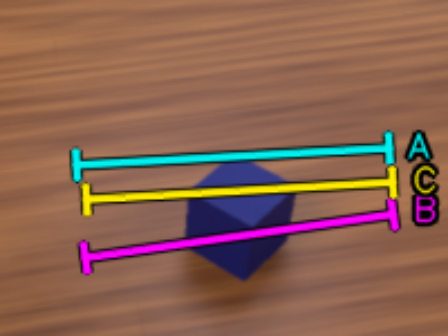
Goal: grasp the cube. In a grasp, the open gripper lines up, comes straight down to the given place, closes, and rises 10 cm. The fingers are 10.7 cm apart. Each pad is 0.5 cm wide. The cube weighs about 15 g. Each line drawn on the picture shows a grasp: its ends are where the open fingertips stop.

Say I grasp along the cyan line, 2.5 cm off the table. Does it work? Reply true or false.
false
